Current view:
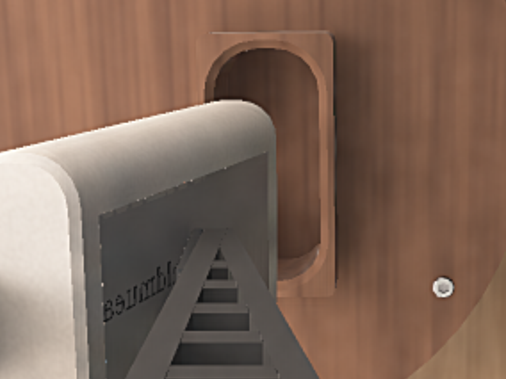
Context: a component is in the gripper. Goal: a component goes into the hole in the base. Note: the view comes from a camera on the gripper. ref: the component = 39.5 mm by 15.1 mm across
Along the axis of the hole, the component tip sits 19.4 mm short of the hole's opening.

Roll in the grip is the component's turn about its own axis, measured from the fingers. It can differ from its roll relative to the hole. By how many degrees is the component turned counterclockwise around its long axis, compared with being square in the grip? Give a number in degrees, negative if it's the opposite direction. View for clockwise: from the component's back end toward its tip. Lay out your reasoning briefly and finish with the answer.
Across its tip, its midline runs from (236,106) to (239,320)
Square in the fingers, that would run from (235,106) to (239,320)
So it's rolled about 0°
Answer: 0
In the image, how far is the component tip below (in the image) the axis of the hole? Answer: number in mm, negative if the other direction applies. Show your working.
Tip at (237,216), hole at (266,168)
Gap along the axis ≈ 19.4 mm
Pushed straight in, it lands at (251,196)
Its miss has a component of 27.9 px down in the image
Scale that way ≈ 5.3 px/mm
Offset = 27.9 / 5.3 = 5.3 mm
Answer: 5.3
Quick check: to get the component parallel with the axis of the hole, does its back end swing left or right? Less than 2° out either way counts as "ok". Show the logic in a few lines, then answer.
Tip at (237,216)
50 mm back along its center line: (89,288)
If it were straight, that would be at (186,290)
The difference has a component of 99.8 px left
At about 7.64 px/mm, that's 99.8 / 7.64 = 13.1 mm
Its back end leans asin(13.1 / 50) = 15° that way, so its tip points right
Answer: right
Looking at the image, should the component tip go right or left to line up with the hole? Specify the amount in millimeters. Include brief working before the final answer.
Tip at (237,216), hole at (266,168)
Gap along the axis ≈ 19.4 mm
Pushed straight in, it lands at (251,196)
Its miss has a component of 15.9 px left
Scale that way ≈ 5.32 px/mm
Offset = 15.9 / 5.32 = 3.0 mm
Answer: right, 3.0 mm
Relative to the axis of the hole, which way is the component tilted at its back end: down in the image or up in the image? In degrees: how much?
down, 1°
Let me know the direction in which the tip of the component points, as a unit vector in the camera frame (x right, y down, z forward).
[0.33, -0.24, 0.91]
